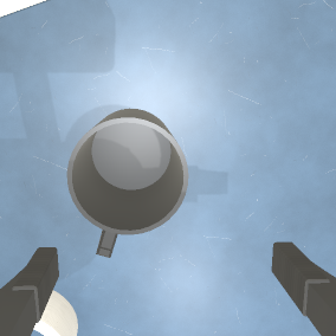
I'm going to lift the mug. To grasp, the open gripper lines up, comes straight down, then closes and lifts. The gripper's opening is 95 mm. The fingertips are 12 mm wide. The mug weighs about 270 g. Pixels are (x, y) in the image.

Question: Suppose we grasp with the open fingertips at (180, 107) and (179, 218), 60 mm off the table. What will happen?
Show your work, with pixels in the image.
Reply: Way in: clear.
The fingers overlap it by 41 mm from their tips.
They meet a corner or a slope.
That's too steep for friction to hold.
Answer: It slips out as the fingers close.
